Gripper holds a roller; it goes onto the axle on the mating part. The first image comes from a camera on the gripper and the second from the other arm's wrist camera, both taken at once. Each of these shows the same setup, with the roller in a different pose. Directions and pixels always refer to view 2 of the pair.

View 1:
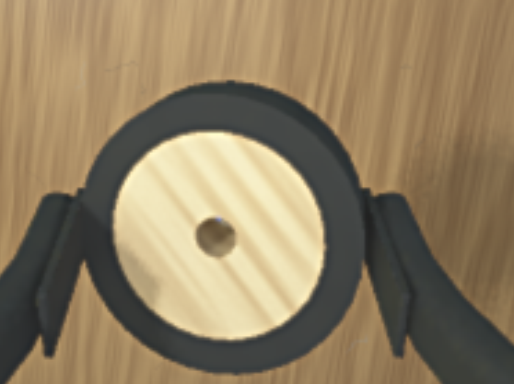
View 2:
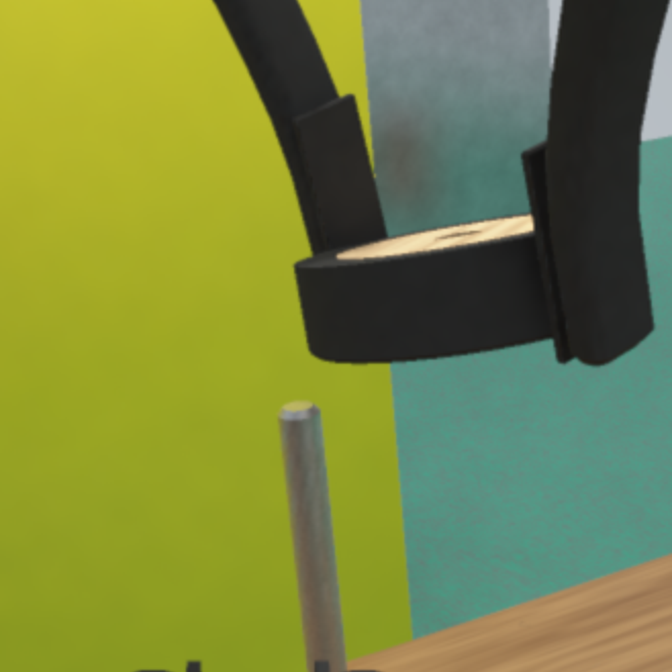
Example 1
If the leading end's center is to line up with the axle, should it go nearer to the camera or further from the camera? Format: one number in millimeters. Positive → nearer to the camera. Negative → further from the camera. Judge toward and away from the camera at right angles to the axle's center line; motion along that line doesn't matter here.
13.9
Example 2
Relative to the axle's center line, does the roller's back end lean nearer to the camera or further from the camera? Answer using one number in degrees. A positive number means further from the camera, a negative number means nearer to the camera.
8
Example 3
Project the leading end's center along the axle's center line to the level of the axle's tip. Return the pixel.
[473, 359]

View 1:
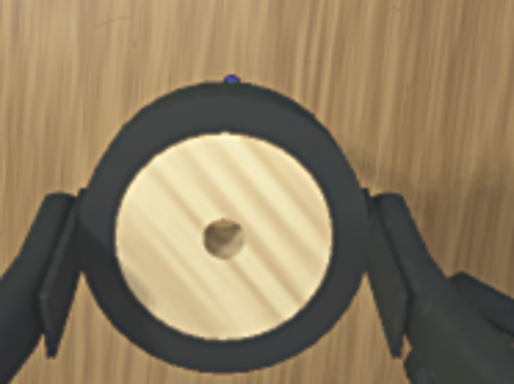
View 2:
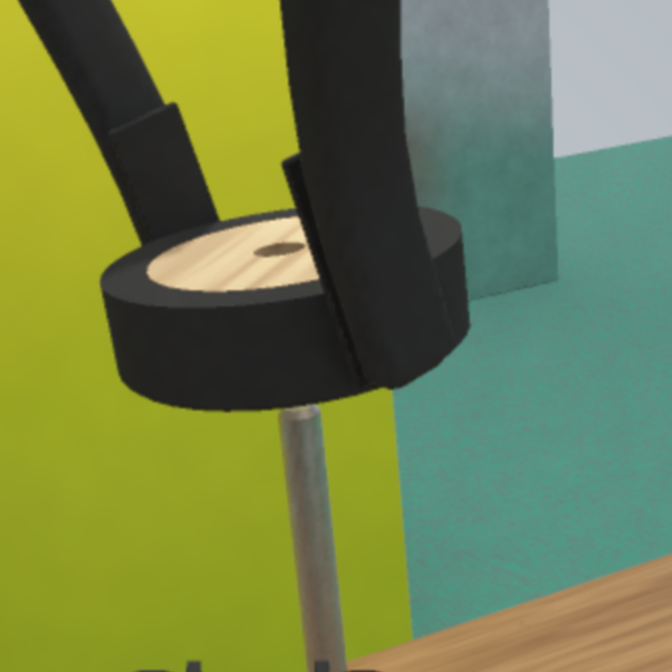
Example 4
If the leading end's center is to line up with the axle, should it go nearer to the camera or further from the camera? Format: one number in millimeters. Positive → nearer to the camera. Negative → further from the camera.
0.1
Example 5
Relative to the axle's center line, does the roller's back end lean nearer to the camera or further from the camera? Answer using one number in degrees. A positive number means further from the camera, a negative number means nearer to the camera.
-2
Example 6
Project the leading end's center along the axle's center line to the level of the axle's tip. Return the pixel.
[299, 405]

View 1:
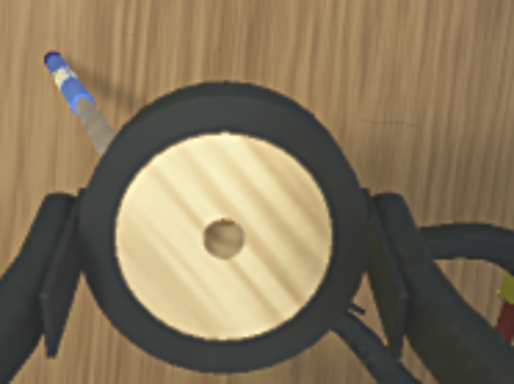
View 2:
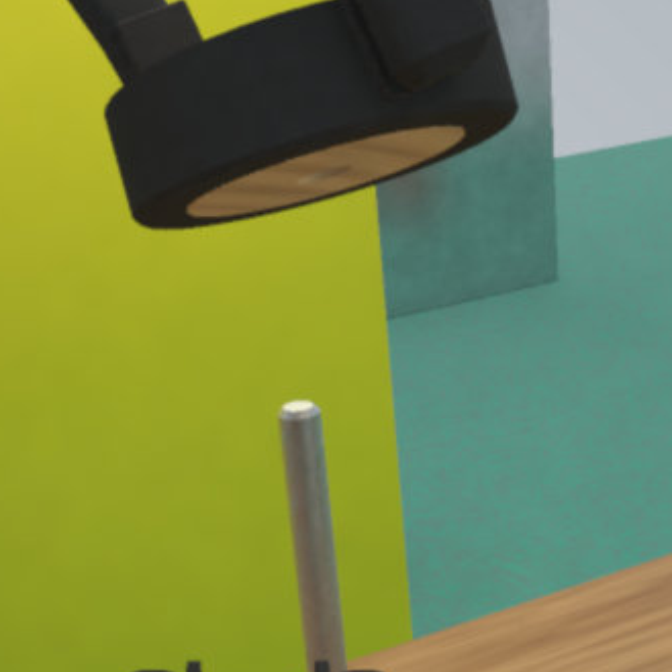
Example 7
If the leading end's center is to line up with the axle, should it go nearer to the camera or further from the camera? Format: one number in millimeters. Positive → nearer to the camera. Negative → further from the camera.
-10.1
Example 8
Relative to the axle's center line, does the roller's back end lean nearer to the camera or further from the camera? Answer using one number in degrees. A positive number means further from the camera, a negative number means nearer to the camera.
17
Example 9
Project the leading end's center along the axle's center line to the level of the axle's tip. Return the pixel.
[349, 426]

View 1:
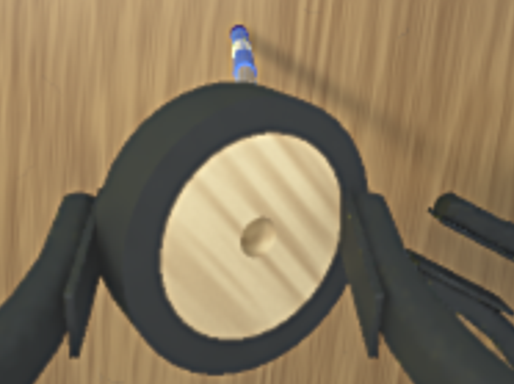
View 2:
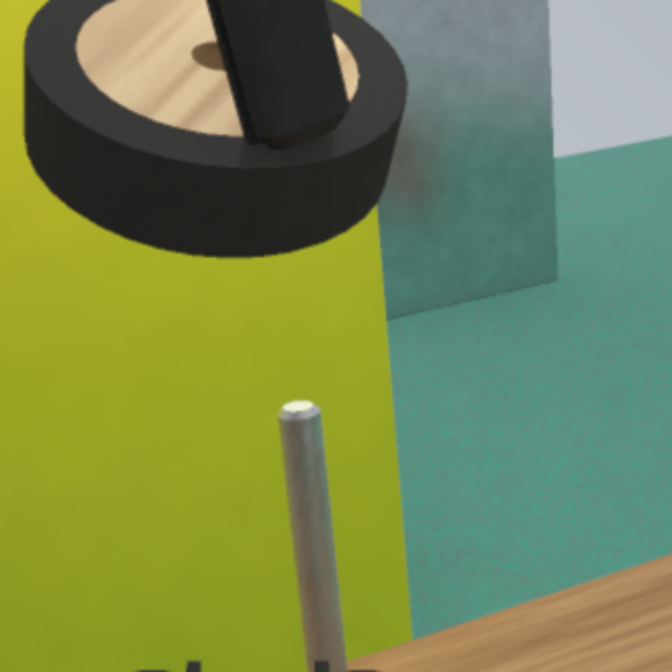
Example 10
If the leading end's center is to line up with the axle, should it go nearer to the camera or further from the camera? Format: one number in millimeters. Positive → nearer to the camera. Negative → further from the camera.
4.8
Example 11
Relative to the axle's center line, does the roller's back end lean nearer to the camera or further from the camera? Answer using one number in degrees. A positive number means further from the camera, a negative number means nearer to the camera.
-27
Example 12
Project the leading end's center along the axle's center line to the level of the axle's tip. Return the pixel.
[240, 401]
